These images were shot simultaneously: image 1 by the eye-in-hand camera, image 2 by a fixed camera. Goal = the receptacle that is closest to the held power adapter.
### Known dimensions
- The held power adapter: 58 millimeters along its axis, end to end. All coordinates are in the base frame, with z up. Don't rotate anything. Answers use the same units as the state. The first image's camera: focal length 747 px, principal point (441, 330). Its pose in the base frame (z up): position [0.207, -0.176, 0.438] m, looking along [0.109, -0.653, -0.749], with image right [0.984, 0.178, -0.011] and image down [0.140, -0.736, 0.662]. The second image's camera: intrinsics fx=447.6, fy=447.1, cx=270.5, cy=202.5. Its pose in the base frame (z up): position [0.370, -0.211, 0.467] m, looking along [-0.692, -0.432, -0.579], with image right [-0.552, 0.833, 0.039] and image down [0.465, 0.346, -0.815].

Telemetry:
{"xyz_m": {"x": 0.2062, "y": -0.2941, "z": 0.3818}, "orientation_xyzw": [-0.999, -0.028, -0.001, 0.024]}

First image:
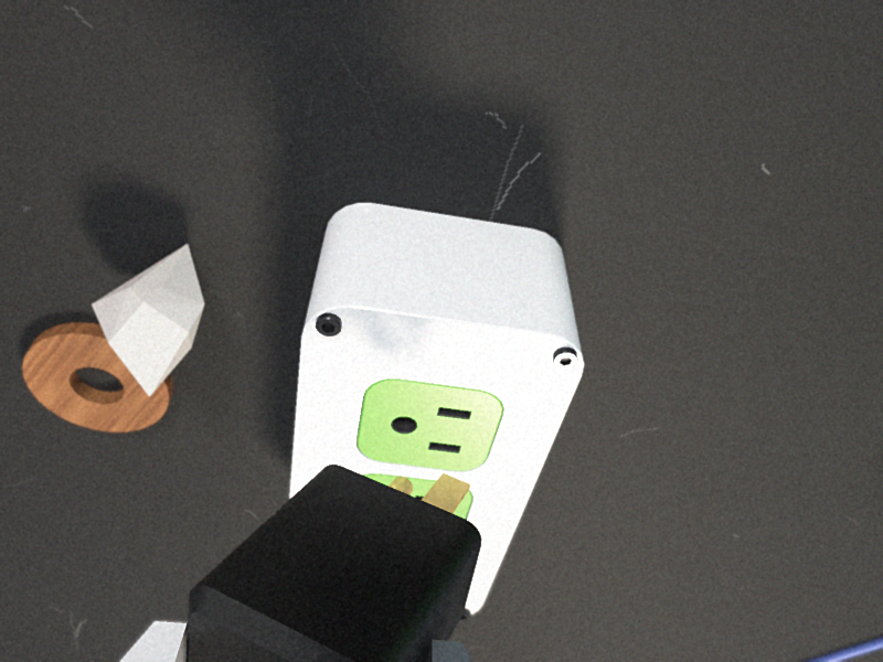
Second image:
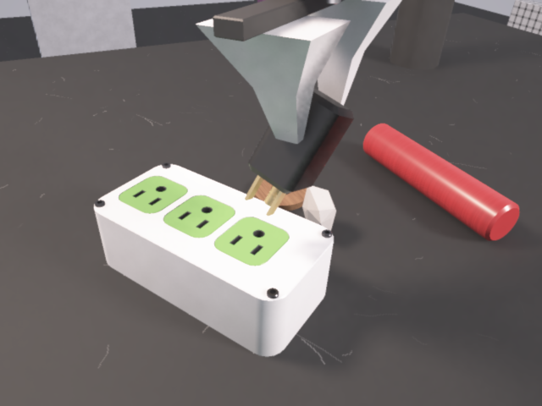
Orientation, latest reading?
[-0.999, -0.028, -0.001, 0.024]

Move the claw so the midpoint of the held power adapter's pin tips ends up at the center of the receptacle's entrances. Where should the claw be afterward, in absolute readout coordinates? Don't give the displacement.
{"x": 0.2064, "y": -0.2998, "z": 0.3582}
